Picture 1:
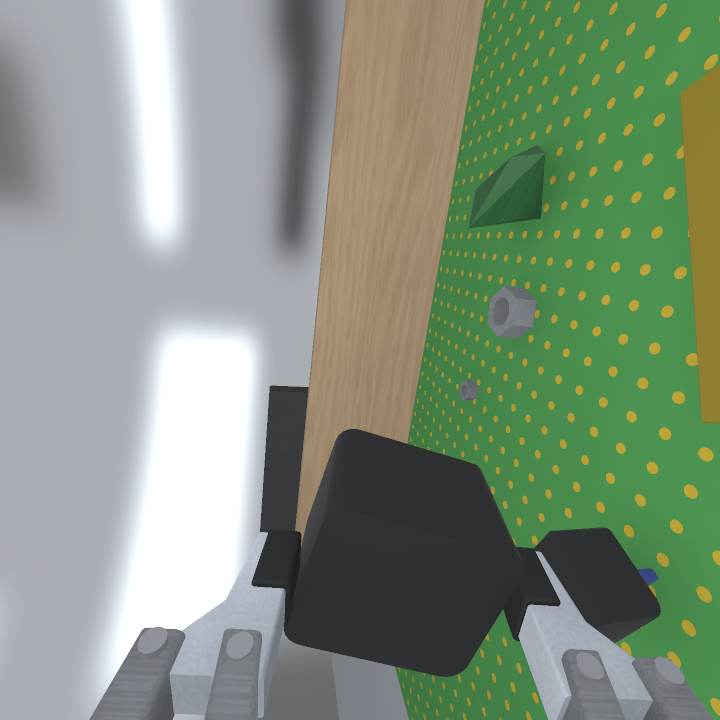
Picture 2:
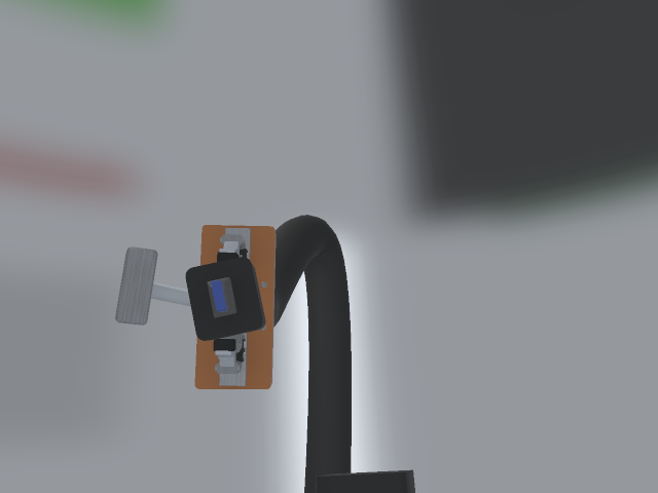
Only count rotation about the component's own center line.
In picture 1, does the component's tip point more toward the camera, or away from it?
Away

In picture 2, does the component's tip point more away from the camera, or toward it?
Toward

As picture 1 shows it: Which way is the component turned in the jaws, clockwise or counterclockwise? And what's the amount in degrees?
Clockwise, 13 deg
